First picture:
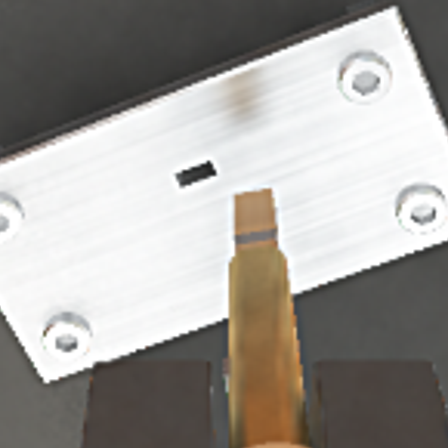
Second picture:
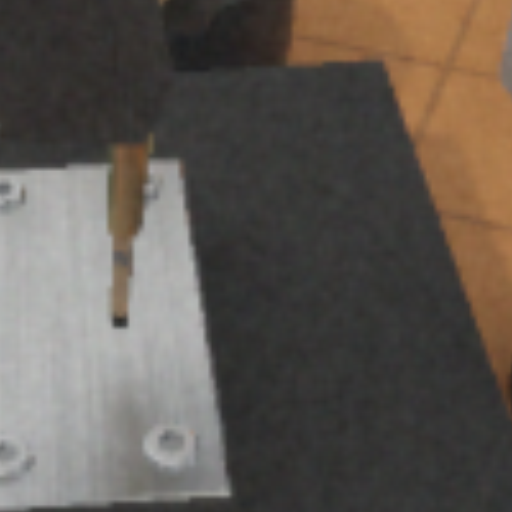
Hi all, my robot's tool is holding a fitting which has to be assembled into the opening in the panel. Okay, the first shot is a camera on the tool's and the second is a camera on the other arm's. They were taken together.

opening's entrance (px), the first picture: (195, 174)
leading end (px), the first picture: (253, 197)
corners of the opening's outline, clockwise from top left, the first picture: (173, 173), (210, 159), (218, 174), (181, 188)
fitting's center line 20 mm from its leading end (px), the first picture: (262, 327)
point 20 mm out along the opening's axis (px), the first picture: (200, 301)
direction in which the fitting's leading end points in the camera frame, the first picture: [0.03, -0.32, 0.95]
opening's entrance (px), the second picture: (119, 313)
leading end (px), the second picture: (120, 303)
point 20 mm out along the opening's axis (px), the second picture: (115, 171)
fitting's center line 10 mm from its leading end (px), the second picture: (124, 230)
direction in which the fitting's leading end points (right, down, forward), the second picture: [-0.01, 0.66, 0.75]
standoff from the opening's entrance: 7 mm
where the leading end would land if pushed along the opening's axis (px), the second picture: (121, 352)
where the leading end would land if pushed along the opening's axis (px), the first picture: (249, 155)

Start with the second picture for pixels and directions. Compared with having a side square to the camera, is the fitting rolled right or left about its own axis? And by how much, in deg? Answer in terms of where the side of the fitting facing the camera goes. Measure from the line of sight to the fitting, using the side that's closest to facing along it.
Unclear from this view: probably between 29 degrees left and 19 degrees right. I'd look again from closer, or from another side.

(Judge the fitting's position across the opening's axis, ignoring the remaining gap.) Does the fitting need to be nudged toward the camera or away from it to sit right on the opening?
Away from it

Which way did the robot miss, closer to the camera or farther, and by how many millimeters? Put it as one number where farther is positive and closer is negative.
-6 mm

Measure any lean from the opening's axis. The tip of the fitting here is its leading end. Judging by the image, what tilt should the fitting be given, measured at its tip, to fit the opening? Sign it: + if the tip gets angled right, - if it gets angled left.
4°

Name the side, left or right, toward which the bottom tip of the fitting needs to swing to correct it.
right

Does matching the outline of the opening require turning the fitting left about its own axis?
no

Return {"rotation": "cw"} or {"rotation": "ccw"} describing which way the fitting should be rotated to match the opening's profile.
{"rotation": "ccw"}
